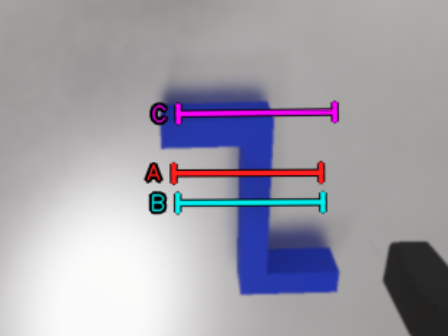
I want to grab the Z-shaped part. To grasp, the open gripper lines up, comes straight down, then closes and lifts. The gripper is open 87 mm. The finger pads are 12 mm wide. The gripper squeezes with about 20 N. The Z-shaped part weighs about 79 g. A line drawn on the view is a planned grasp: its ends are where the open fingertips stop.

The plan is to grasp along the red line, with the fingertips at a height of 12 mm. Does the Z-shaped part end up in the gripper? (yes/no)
yes
